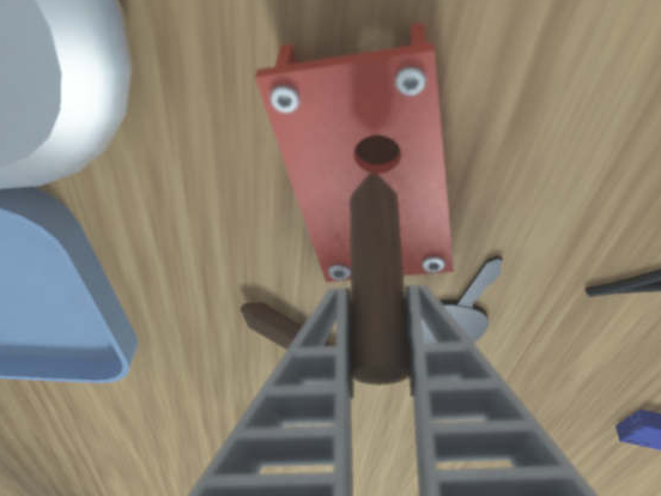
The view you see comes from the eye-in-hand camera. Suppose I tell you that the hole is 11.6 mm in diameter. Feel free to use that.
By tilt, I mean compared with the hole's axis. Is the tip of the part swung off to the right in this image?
No.
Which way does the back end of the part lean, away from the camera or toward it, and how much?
Away from the camera, 10 degrees.
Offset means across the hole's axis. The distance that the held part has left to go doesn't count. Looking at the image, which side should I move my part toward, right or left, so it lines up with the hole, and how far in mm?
Right, 1 mm
